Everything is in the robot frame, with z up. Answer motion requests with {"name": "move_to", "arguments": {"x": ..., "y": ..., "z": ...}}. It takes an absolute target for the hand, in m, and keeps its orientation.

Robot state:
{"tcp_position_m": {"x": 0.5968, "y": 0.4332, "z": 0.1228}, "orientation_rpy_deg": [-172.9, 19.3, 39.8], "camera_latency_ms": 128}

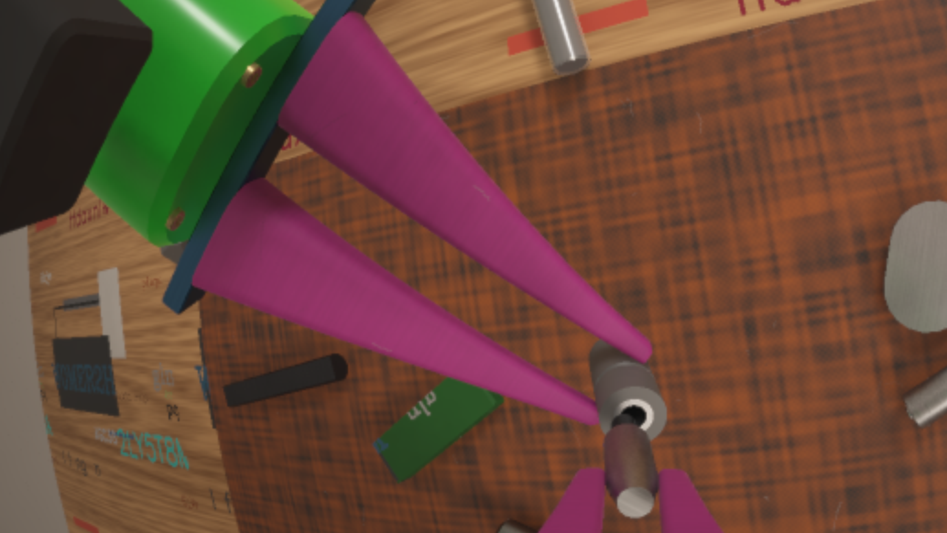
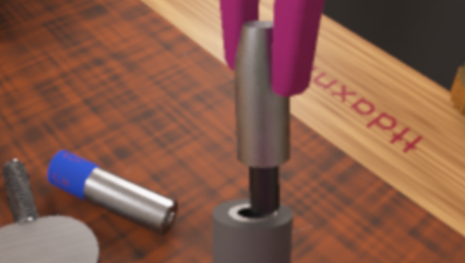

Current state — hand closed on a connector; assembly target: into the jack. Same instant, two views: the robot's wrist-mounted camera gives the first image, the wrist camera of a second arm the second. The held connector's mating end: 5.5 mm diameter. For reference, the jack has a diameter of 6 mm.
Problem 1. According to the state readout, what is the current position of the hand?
{"x": 0.5968, "y": 0.4332, "z": 0.1228}
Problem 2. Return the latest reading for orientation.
[-172.9, 19.3, 39.8]
